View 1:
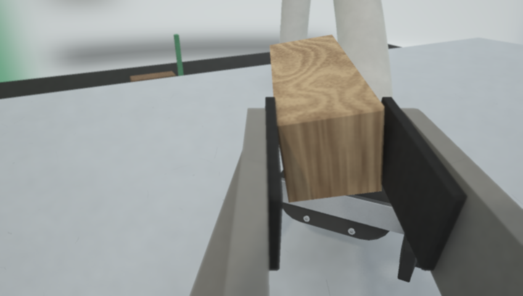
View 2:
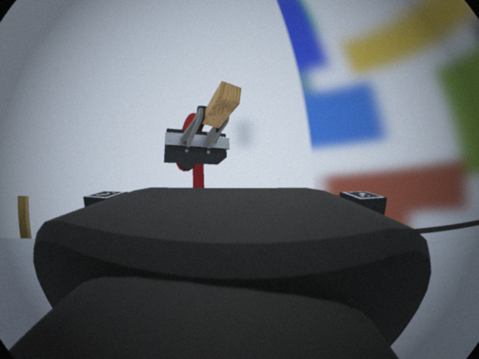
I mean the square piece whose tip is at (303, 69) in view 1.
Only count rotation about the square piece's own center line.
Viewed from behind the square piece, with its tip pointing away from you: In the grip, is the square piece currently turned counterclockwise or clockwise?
counterclockwise
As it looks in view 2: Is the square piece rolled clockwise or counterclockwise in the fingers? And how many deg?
clockwise, 10°
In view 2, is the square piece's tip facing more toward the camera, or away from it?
toward
